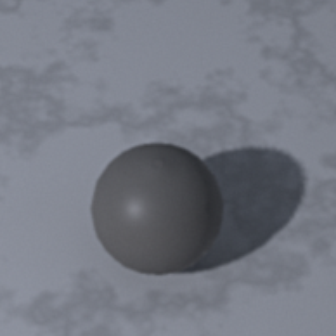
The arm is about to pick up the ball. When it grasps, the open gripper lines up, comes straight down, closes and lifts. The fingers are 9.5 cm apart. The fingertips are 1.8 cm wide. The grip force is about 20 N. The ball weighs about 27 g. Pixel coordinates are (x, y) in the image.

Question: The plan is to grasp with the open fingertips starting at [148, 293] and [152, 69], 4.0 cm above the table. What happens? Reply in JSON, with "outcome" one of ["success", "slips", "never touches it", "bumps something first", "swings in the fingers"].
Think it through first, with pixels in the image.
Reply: Way in: clear.
The fingers overlap it by 0.4 cm from their tips.
They meet a corner or a slope.
That's too steep for friction to hold.
Answer: {"outcome": "slips"}
